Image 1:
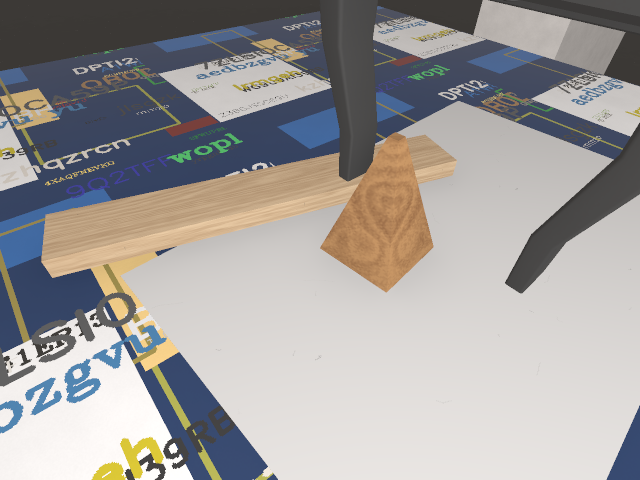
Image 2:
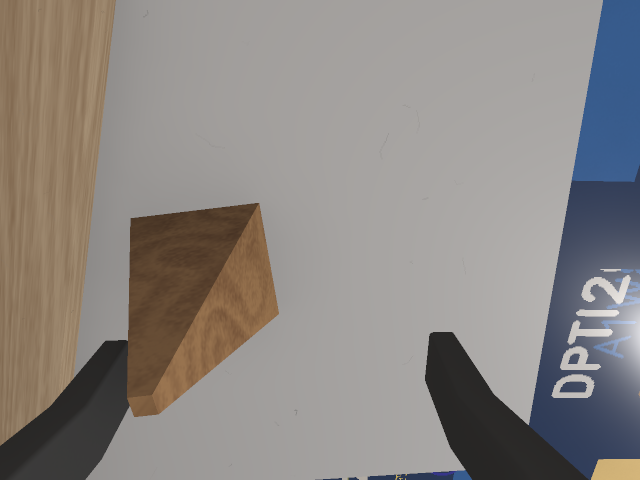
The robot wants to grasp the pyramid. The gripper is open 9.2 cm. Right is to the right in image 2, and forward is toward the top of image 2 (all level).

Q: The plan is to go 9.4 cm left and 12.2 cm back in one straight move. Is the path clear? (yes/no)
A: yes
